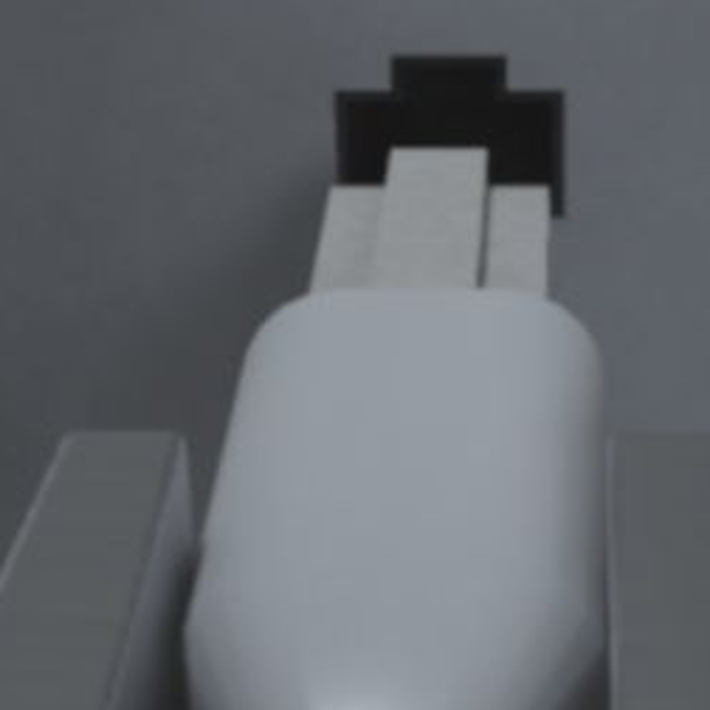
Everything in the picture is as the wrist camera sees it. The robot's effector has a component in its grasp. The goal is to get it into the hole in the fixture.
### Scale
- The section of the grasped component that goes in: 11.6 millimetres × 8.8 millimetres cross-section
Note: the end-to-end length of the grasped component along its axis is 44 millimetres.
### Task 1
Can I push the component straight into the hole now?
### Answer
Yes. It's lined up and straight, so push it straight in.
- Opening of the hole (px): (450, 154)
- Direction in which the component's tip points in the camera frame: [0.00, -0.38, 0.92]
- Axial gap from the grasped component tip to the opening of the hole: 10 mm
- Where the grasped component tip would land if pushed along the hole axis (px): (450, 154)
